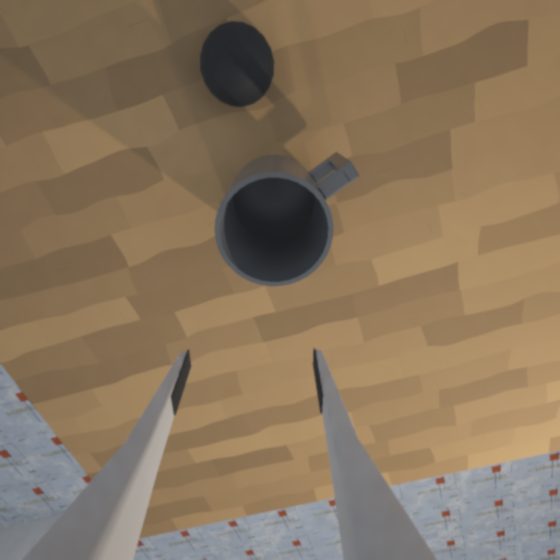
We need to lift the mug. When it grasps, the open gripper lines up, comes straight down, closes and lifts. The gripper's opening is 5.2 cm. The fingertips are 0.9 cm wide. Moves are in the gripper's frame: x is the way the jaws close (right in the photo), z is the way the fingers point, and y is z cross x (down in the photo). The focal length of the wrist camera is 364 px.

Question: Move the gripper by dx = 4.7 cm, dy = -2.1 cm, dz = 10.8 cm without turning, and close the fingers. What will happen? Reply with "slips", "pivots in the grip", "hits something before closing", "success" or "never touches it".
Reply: never touches it

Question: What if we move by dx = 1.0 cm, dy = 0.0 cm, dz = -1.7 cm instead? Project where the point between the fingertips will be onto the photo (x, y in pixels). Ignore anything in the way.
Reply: [276, 383]

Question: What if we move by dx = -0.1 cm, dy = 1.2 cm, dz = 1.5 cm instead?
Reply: [252, 358]

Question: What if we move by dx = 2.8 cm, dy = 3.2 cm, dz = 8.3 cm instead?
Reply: [301, 318]

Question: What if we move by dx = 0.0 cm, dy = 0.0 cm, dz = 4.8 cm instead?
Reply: [256, 303]

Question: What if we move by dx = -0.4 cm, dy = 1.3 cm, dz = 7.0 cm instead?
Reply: [252, 304]

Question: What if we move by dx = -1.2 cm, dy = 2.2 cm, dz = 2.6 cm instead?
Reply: [233, 360]

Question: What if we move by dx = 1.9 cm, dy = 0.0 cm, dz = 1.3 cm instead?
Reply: [295, 339]

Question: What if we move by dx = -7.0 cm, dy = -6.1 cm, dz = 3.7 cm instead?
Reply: [94, 195]
